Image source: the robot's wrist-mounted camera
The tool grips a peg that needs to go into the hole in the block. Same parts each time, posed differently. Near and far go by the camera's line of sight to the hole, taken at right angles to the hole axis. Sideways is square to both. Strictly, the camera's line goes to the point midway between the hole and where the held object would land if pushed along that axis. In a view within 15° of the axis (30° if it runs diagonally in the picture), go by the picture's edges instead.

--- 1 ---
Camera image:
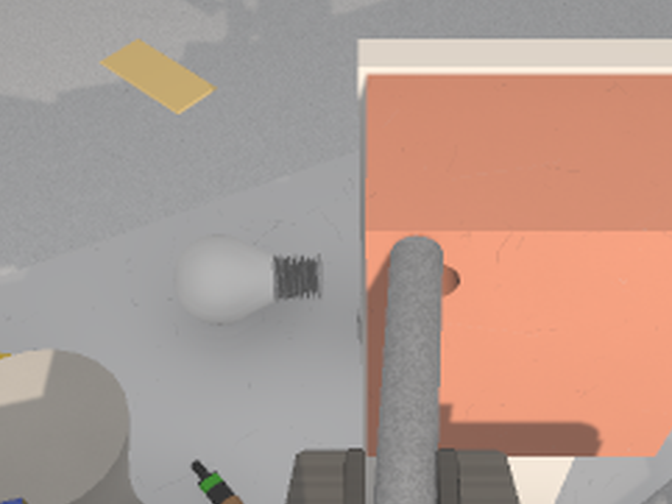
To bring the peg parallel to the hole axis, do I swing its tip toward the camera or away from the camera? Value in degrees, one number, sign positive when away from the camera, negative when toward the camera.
-1.2
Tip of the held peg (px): (416, 254)
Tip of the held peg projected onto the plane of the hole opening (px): (416, 252)
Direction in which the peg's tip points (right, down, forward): [0.07, -0.84, 0.53]

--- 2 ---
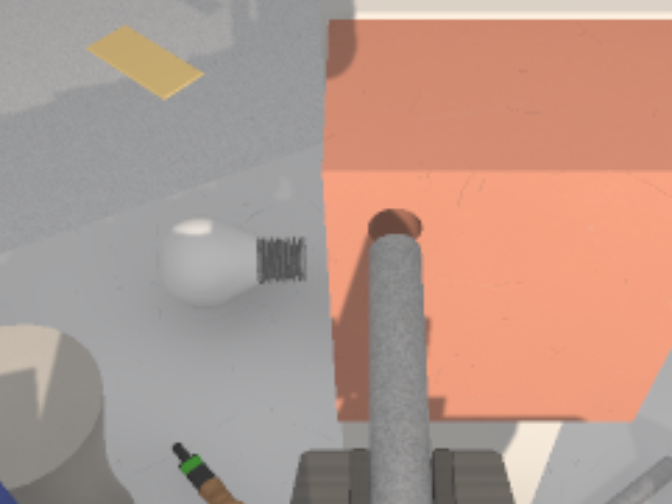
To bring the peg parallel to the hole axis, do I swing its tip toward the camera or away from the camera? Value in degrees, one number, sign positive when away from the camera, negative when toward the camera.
0.0
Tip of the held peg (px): (395, 252)
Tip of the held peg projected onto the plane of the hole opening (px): (394, 228)
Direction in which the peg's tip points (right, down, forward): [0.00, -0.85, 0.53]

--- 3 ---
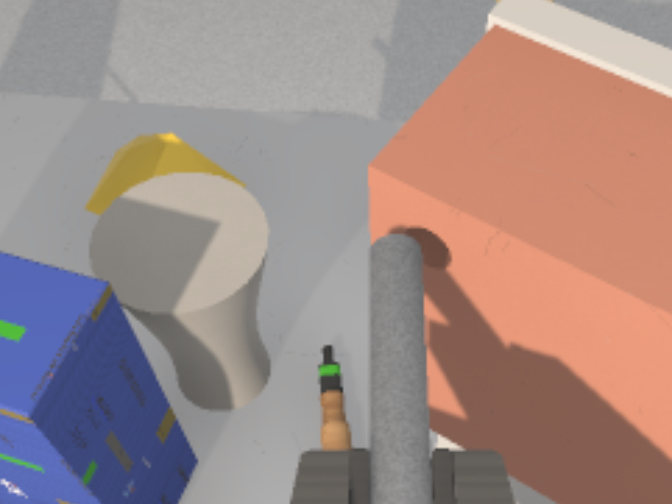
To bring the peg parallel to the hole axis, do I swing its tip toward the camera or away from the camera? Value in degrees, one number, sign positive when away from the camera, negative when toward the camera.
-18.7
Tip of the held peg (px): (395, 252)
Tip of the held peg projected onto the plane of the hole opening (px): (408, 236)
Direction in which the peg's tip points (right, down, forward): [0.00, -0.85, 0.53]
